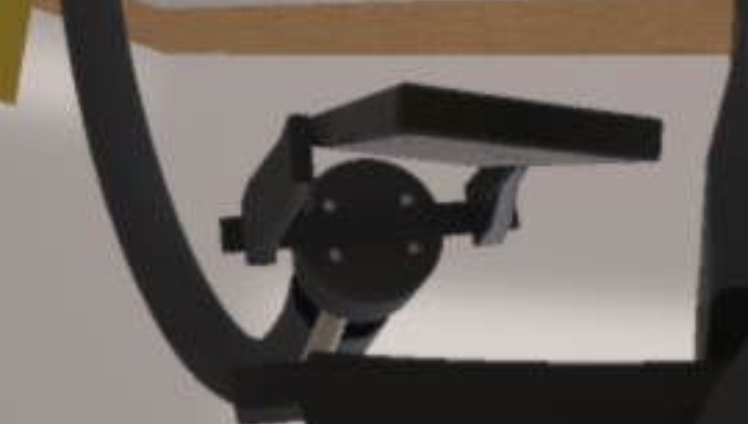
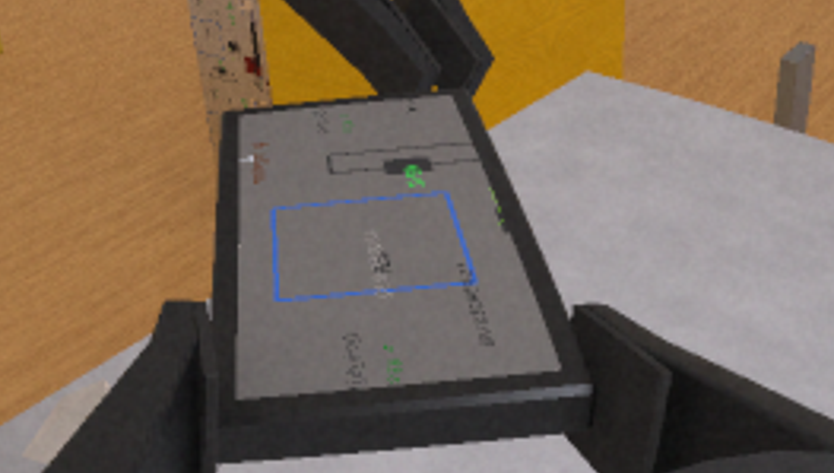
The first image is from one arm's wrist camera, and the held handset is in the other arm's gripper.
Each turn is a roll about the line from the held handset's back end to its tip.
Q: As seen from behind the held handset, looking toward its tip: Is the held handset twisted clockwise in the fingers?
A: No
